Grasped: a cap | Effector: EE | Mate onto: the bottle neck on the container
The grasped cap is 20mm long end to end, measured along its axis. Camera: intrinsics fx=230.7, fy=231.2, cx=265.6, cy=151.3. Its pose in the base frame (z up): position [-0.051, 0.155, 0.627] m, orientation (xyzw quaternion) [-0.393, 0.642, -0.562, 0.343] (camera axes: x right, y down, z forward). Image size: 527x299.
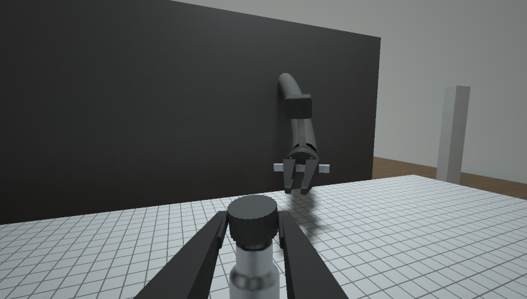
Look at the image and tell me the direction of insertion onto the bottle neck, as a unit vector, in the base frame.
[0.00, 0.00, -1.00]
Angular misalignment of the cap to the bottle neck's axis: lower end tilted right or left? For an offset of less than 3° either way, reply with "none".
Right
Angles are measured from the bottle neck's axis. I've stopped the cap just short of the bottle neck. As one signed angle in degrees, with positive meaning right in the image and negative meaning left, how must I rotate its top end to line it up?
4°
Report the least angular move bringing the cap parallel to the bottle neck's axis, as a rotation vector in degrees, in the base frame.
[7, 5, 0]
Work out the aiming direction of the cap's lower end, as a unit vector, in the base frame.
[0.09, -0.12, -0.99]
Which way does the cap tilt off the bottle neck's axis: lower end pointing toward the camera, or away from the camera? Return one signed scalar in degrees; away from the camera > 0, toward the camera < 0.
7
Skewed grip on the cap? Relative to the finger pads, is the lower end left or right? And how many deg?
4° right
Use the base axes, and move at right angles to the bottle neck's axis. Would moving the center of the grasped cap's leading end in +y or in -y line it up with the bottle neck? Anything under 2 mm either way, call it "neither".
neither
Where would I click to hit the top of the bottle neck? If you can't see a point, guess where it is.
(254, 240)
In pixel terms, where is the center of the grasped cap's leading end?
(254, 229)
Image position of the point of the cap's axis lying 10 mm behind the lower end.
(253, 217)
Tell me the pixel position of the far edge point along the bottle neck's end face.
(254, 232)
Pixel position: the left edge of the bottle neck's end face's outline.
(236, 241)
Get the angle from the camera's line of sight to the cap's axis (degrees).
56
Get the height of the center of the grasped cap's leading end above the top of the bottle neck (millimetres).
9.6
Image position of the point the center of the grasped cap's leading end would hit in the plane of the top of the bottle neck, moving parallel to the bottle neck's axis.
(254, 242)
